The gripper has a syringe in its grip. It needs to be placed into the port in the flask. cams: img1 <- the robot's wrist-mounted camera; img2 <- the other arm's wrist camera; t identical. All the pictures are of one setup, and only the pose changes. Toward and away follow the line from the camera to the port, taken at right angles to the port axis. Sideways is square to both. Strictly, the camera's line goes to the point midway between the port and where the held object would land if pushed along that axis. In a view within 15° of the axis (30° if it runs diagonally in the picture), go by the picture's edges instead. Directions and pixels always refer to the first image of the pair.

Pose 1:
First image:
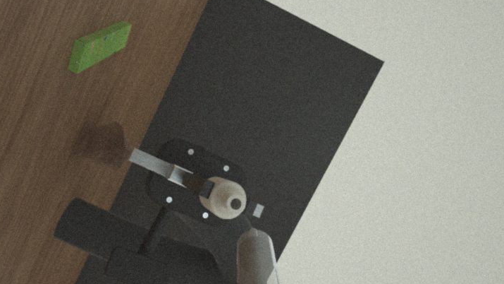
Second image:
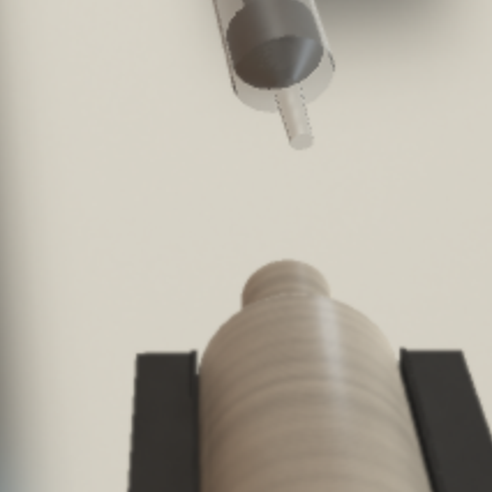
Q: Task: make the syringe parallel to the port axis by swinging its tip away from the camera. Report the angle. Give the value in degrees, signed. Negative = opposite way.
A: -5.4
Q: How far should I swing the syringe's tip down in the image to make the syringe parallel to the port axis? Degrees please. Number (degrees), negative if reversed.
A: 21.3
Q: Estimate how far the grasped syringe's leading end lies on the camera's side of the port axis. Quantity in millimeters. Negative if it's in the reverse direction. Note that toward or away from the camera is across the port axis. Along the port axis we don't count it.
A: -5.1
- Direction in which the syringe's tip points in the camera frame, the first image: [0.04, -0.28, 0.96]

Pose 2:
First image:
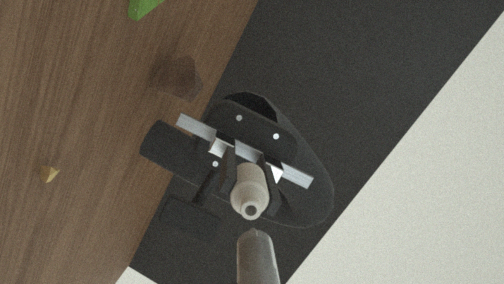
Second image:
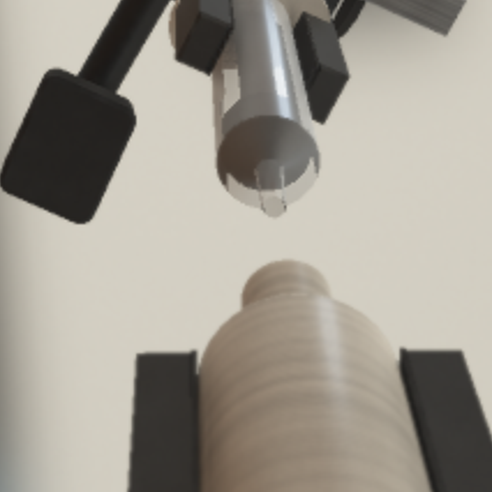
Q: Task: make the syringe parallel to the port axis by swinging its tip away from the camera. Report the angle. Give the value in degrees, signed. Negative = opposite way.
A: 0.0
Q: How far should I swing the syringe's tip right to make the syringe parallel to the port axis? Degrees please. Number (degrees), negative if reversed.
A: 0.0
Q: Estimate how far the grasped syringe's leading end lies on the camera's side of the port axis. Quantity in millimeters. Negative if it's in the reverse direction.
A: 0.0
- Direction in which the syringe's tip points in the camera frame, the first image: [0.04, -0.28, 0.96]

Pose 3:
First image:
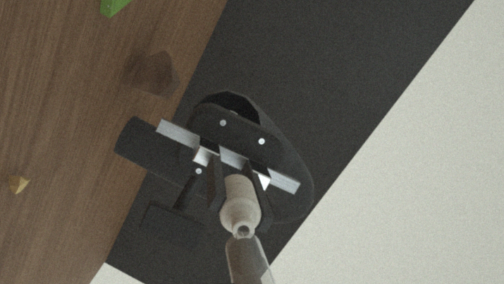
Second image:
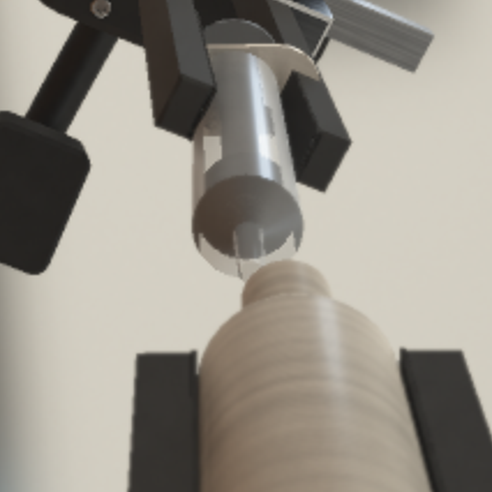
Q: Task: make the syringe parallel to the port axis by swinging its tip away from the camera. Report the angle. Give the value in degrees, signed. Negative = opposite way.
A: -3.3
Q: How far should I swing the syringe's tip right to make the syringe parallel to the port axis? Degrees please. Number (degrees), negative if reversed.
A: 3.0
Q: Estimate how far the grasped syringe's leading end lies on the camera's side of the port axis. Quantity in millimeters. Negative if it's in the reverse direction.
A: 3.5
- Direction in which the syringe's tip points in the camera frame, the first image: [-0.07, -0.25, 0.97]

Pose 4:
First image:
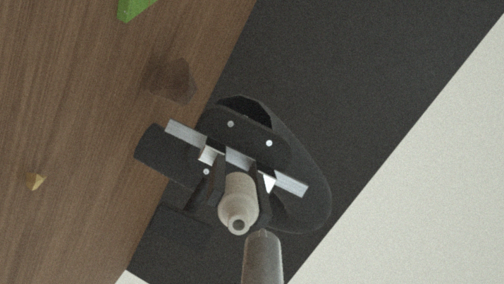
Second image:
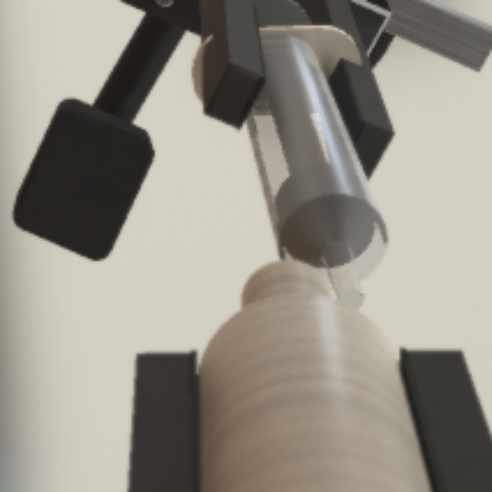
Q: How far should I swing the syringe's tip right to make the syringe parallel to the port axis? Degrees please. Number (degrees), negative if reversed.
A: -4.4
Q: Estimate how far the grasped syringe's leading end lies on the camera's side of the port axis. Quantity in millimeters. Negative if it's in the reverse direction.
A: 0.4
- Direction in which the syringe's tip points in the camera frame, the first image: [0.12, -0.28, 0.95]

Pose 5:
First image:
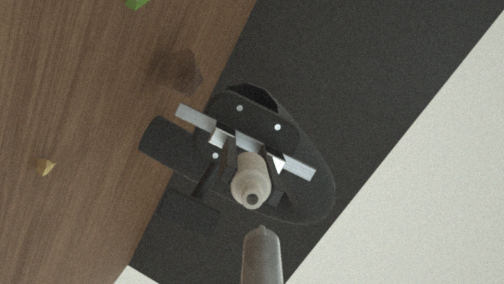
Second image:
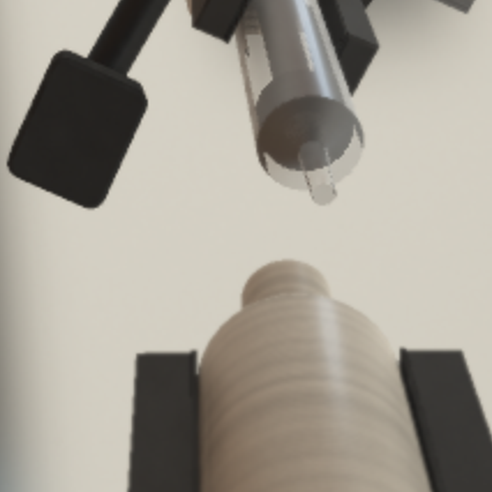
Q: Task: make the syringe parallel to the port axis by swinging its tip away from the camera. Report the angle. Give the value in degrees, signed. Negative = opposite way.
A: 1.6
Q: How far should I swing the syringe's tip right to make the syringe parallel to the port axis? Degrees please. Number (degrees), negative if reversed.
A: -3.9
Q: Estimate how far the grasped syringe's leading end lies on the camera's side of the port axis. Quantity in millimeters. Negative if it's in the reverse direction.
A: -7.7
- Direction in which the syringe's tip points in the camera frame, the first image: [0.11, -0.32, 0.94]
